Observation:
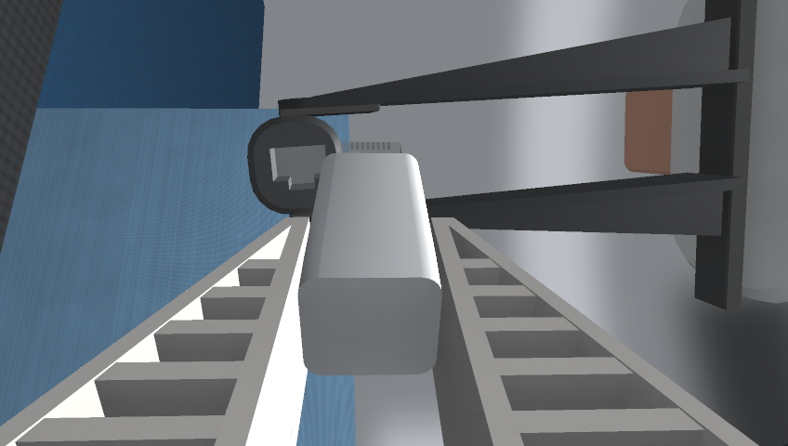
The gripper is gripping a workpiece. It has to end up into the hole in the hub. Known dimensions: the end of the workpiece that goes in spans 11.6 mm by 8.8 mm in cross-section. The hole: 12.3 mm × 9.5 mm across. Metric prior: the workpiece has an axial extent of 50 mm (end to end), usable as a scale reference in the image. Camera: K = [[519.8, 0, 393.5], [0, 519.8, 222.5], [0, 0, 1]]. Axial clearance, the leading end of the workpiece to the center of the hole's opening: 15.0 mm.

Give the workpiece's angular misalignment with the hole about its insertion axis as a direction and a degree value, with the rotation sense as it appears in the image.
clockwise 3 deg
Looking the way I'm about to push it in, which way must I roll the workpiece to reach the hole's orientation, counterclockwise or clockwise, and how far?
Counterclockwise, 3°.
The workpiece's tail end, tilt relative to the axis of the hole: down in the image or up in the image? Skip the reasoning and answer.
Down
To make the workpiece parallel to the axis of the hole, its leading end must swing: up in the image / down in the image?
Down
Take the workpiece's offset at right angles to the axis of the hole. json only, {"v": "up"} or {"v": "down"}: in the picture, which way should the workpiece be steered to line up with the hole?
{"v": "down"}
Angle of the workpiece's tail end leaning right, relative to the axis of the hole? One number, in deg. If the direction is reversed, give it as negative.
-6
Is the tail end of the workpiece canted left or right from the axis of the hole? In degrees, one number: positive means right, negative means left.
-6
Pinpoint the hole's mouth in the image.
[299, 163]
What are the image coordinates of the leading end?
[370, 157]
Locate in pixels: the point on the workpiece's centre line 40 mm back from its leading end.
[370, 277]
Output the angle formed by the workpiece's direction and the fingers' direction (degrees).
5°
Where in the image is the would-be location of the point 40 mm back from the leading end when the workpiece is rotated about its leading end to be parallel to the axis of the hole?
[407, 170]
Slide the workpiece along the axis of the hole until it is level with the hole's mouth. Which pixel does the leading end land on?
[363, 154]
